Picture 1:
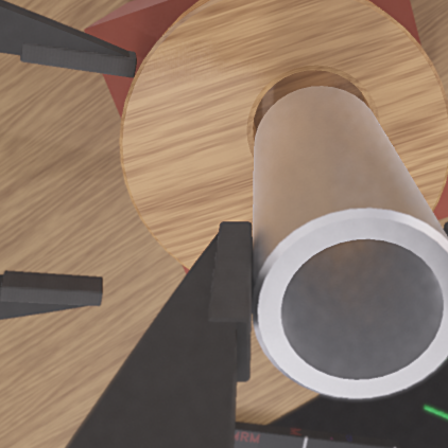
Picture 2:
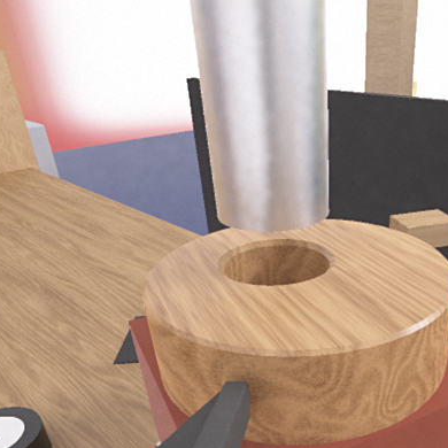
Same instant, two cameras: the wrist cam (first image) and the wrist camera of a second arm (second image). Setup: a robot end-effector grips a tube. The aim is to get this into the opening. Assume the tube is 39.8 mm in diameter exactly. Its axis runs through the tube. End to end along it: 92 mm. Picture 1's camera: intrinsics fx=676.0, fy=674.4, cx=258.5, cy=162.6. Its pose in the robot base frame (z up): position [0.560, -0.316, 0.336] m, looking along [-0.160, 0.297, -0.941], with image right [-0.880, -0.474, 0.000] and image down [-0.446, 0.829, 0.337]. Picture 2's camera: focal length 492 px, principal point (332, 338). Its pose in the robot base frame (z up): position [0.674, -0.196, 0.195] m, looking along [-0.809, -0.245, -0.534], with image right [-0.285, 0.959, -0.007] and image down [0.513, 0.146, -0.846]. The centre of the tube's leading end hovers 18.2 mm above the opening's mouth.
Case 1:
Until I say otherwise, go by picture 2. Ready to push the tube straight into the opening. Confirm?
Yes. It's lined up and straight, so slide it straight in.
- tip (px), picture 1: (318, 149)
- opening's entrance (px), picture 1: (313, 131)
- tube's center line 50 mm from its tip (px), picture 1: (336, 215)
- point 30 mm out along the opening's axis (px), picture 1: (321, 161)
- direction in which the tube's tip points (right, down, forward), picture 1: [0.00, -0.34, 0.94]
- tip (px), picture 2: (273, 212)
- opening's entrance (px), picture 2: (276, 260)
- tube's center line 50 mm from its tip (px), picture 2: (262, 52)
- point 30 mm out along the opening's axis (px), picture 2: (270, 179)
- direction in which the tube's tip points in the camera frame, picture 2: [0.01, 0.85, 0.53]
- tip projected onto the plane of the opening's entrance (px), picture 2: (277, 259)
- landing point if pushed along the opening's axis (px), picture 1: (313, 131)
